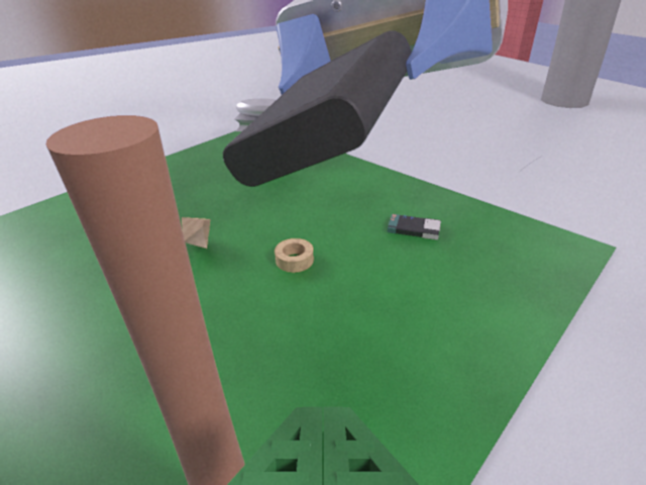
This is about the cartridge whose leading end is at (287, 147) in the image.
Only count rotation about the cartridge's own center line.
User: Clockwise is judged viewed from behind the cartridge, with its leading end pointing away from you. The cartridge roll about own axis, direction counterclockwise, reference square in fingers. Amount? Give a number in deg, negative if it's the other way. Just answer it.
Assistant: -14
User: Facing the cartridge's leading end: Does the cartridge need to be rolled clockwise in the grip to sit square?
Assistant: Yes
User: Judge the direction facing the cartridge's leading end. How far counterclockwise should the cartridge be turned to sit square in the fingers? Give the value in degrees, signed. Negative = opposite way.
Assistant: -14
